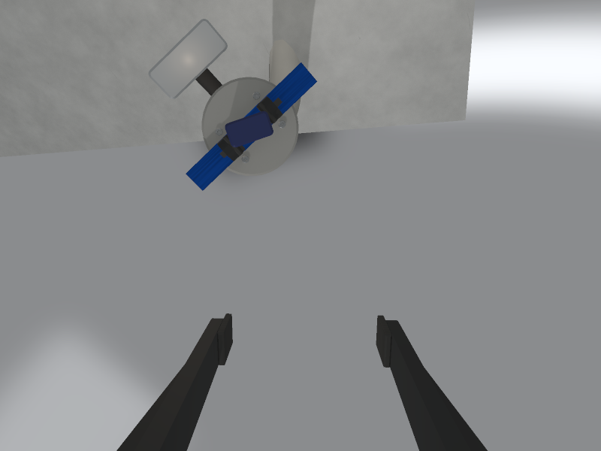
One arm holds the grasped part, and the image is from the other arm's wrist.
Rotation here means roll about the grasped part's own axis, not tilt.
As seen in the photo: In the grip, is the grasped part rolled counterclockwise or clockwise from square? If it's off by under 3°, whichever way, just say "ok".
clockwise
